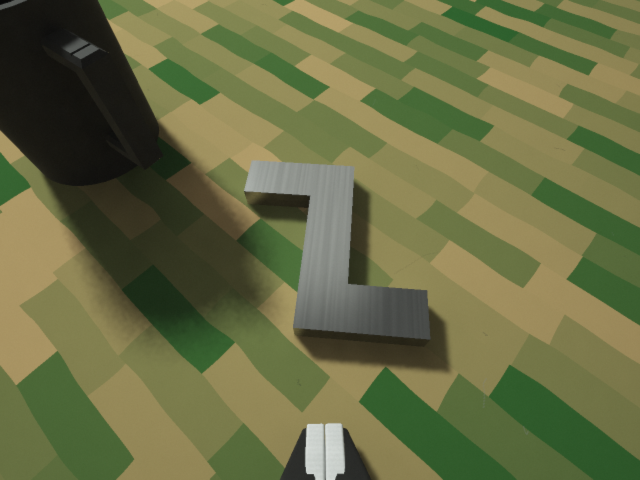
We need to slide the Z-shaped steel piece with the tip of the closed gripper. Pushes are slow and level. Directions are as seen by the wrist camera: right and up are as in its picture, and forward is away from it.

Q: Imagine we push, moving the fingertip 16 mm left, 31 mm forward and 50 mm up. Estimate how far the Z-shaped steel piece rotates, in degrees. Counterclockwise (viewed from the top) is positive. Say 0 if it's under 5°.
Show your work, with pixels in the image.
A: The push goes from (324, 430) to (288, 283).
In the image, it goes mostly up.
The center of mass is at (327, 242).
The push's line passes left of the center of mass.
Pushing up, left of the center of mass, turns it clockwise.
Answer: -11
